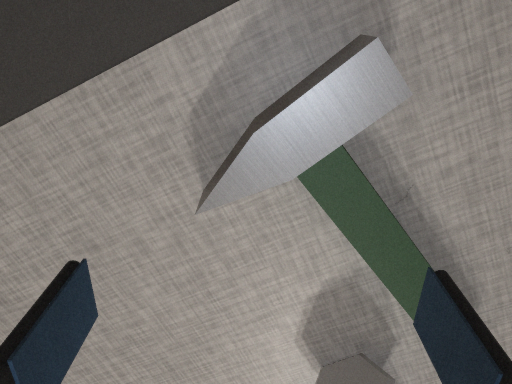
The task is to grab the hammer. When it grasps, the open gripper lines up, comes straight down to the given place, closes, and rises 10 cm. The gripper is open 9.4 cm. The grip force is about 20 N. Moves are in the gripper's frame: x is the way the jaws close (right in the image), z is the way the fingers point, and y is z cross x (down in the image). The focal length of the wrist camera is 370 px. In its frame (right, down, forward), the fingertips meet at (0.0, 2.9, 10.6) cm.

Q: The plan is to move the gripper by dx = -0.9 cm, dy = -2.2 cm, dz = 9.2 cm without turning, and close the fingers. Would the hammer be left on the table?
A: Yes.

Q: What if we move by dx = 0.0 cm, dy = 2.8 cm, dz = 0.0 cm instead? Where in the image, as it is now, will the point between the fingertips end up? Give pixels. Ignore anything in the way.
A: (254, 361)

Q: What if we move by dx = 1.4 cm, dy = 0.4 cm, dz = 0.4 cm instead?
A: (301, 294)

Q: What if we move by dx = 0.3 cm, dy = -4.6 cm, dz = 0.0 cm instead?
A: (272, 137)

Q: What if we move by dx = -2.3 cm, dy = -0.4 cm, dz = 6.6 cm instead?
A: (207, 184)

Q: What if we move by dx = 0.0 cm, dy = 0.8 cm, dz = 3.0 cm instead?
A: (256, 256)

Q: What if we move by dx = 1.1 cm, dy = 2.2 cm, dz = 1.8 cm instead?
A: (286, 309)

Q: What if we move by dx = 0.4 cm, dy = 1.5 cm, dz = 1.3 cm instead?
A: (266, 300)
